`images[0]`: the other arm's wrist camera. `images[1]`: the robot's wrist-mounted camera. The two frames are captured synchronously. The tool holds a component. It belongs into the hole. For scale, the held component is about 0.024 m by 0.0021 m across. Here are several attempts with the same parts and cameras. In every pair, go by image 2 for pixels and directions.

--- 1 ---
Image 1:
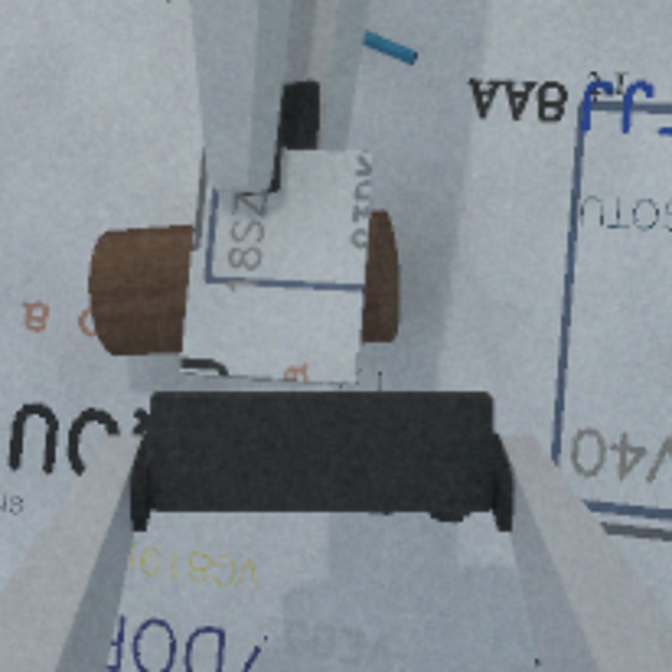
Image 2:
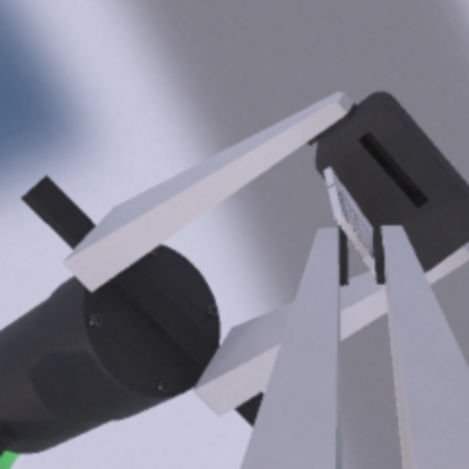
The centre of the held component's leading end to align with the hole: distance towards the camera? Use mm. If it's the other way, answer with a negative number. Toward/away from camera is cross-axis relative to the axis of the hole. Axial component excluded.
7.9
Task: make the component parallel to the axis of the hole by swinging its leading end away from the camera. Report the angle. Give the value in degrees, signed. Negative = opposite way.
1
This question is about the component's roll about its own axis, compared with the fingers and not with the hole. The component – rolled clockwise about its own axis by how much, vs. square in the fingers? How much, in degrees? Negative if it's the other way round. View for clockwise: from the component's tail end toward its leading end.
-30
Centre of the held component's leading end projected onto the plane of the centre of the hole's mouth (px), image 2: (350, 200)

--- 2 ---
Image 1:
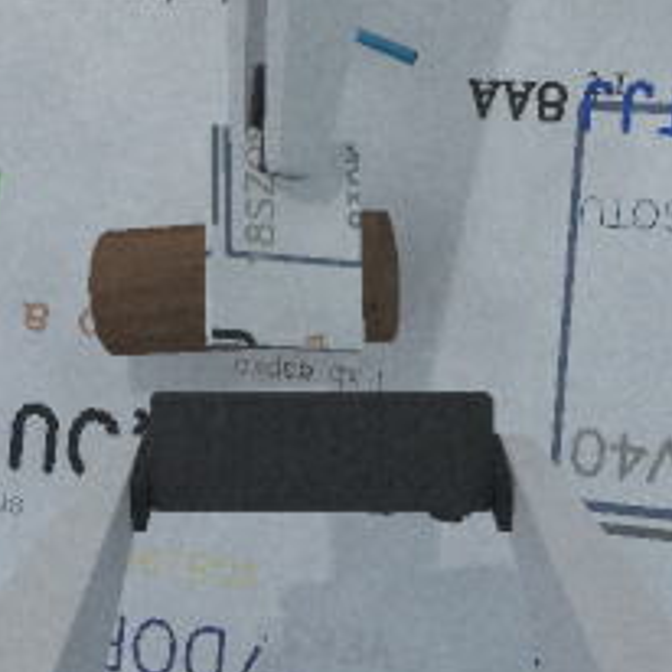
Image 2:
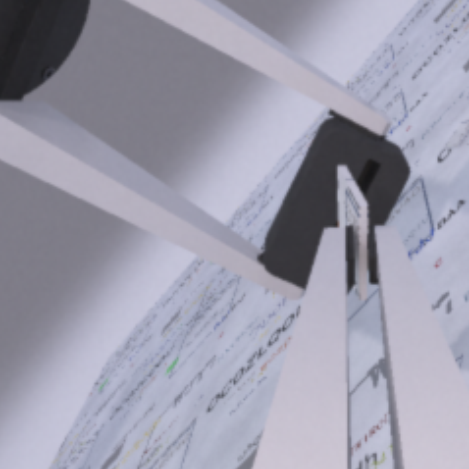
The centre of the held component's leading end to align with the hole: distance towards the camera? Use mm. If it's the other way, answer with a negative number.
-1.0
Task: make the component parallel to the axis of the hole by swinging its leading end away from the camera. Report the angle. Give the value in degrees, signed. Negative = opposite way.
3
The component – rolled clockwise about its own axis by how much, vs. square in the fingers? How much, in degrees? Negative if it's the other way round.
2
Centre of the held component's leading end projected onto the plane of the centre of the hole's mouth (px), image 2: (340, 200)

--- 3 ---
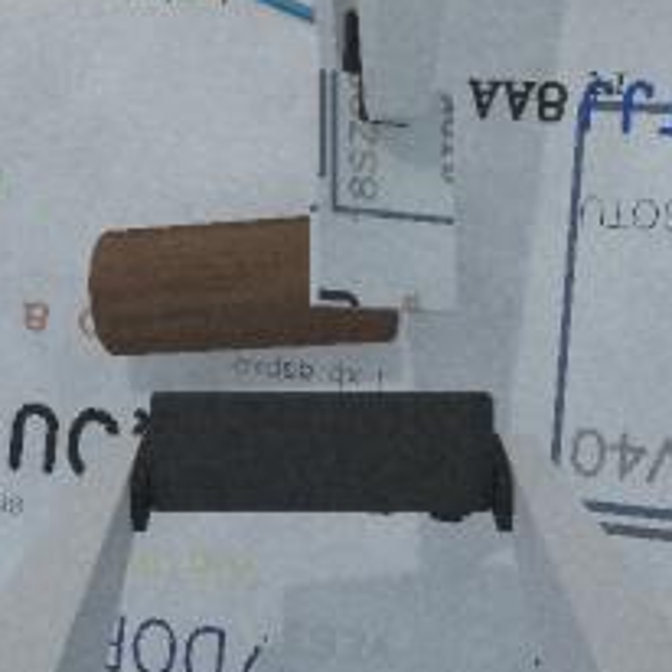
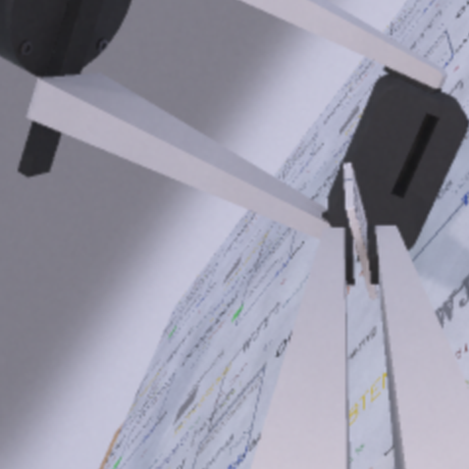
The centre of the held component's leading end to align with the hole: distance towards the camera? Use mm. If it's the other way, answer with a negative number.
6.3
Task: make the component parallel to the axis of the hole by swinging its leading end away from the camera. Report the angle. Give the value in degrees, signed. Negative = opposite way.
0
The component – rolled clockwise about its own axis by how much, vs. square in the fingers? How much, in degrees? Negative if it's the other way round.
-11
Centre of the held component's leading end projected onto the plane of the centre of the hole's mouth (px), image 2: (356, 188)

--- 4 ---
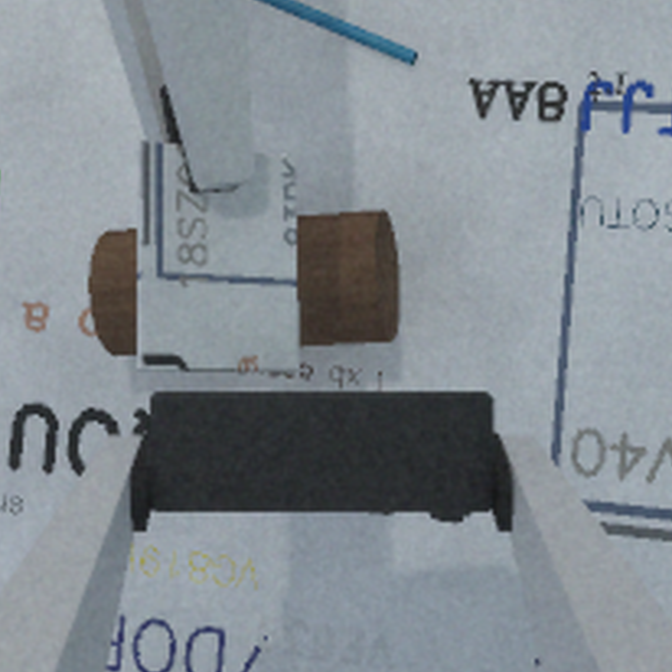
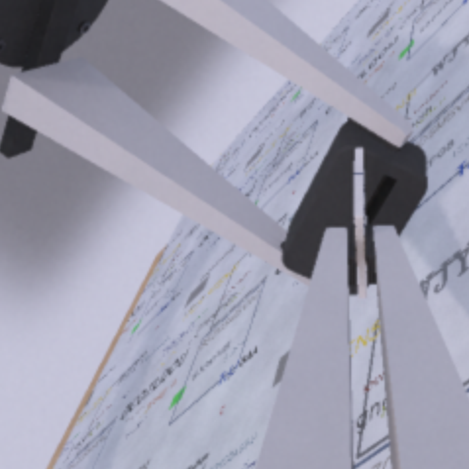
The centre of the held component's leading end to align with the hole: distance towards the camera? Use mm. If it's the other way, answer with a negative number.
-9.8
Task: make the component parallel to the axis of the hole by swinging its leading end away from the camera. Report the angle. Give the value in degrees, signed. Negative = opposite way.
0
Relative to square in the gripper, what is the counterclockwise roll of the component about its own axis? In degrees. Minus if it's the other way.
0
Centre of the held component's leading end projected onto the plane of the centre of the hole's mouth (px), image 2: (360, 181)
